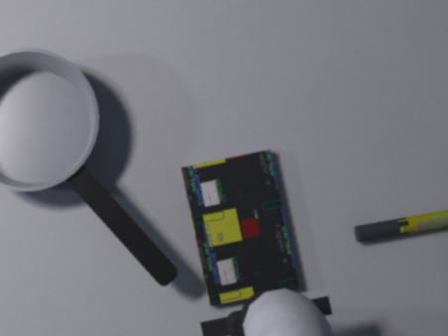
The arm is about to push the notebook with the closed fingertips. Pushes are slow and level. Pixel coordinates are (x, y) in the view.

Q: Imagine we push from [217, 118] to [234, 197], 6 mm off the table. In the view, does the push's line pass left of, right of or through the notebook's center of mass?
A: Through it

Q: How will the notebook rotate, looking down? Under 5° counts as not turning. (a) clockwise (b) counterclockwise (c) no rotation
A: c
